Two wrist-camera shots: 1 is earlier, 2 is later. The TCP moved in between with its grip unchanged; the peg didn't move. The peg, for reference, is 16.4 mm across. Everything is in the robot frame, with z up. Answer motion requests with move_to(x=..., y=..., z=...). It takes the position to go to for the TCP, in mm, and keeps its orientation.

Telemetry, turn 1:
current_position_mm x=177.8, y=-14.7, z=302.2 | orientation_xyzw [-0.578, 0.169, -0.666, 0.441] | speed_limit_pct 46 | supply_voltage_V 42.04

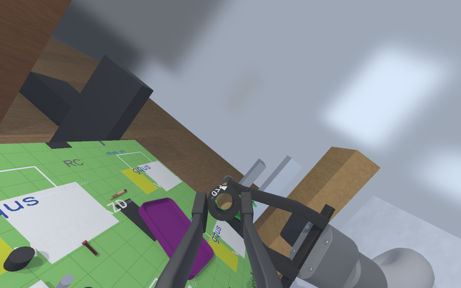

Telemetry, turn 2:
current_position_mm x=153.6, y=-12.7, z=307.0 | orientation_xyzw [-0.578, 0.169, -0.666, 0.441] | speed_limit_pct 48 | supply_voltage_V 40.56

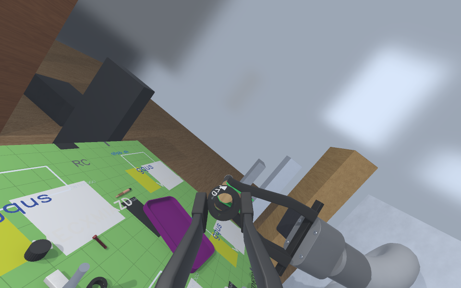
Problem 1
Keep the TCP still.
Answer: move_to(x=153.6, y=-12.7, z=307.0)

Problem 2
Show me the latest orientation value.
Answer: [-0.578, 0.169, -0.666, 0.441]
